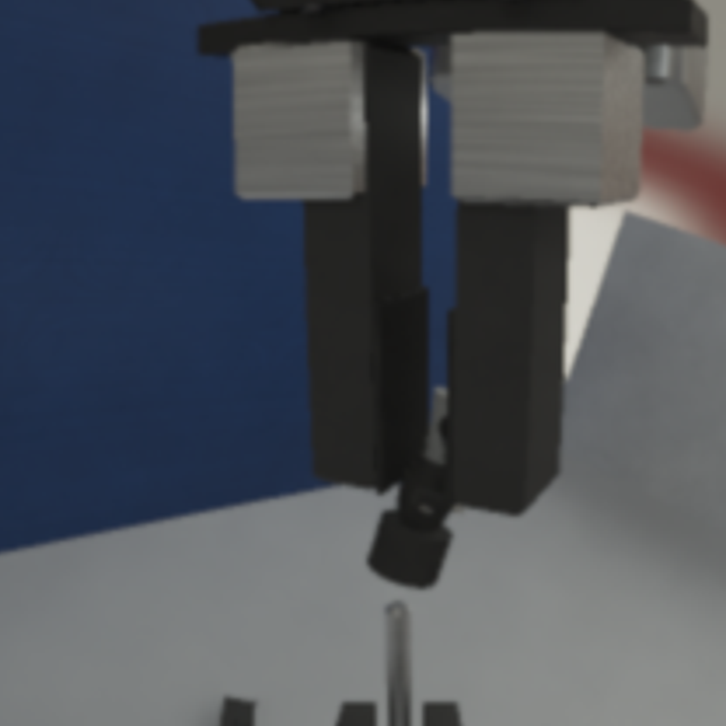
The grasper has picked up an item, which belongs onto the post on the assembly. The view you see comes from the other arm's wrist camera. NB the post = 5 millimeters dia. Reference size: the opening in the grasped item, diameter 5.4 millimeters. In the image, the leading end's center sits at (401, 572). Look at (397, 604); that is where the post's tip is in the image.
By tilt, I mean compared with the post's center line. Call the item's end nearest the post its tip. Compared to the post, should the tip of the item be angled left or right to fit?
Right.

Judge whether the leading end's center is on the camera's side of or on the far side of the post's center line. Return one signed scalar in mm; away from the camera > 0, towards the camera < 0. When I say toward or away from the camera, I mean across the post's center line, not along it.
5

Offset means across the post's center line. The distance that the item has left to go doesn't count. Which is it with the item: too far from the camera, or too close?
Too far from the camera, 5 mm.

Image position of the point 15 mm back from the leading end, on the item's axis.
(424, 501)

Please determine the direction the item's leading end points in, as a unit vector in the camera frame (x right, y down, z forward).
[-0.30, 0.91, 0.30]

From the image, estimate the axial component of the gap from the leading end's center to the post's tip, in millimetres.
5

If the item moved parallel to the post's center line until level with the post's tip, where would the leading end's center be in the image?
(401, 593)

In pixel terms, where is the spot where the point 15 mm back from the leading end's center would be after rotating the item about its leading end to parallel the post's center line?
(400, 500)
